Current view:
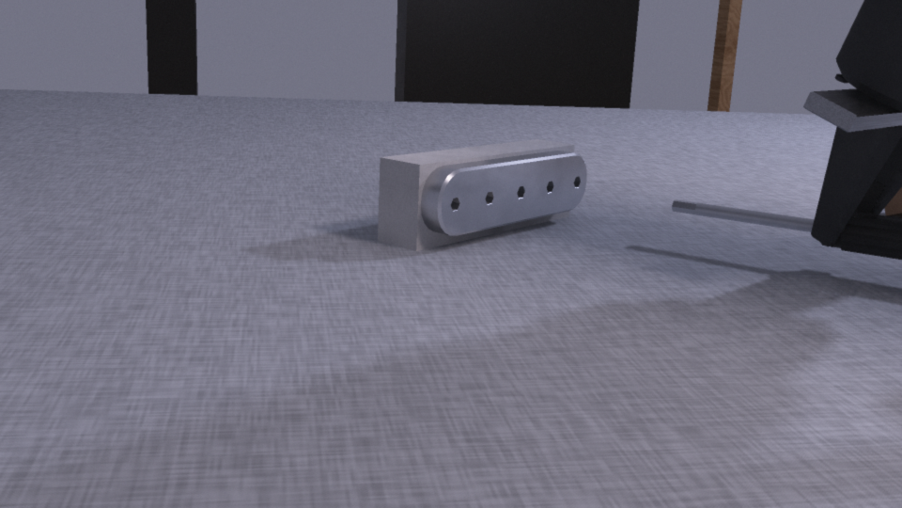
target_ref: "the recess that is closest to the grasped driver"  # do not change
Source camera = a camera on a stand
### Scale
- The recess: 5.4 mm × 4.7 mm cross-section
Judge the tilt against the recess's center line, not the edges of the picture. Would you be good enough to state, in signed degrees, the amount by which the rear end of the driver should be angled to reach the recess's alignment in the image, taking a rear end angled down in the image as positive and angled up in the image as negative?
+2°
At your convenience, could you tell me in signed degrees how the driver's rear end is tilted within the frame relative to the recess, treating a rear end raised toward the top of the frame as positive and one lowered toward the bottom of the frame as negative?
+2°
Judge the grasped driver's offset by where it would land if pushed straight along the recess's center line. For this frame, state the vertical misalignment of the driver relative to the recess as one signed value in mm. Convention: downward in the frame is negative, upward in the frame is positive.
-2.5 mm
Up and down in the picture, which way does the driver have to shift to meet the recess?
Up
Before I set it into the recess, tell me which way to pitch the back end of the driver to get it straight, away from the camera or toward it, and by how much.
Toward the camera by 7°
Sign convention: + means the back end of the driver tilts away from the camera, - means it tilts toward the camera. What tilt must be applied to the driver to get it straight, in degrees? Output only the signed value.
-7
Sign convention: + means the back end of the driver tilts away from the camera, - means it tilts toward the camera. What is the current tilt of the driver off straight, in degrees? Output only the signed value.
+7
